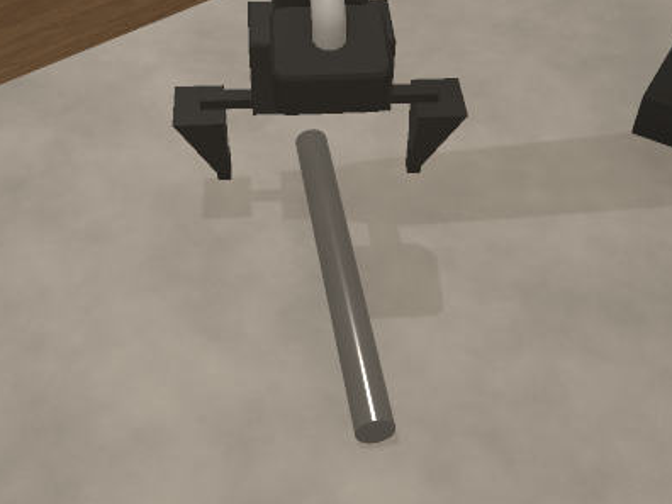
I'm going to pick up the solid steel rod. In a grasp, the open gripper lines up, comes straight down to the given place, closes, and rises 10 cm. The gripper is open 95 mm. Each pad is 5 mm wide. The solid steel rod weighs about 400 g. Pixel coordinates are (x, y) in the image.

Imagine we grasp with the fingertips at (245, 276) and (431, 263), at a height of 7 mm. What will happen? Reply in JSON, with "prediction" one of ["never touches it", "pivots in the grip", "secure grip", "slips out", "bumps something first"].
{"prediction": "secure grip"}
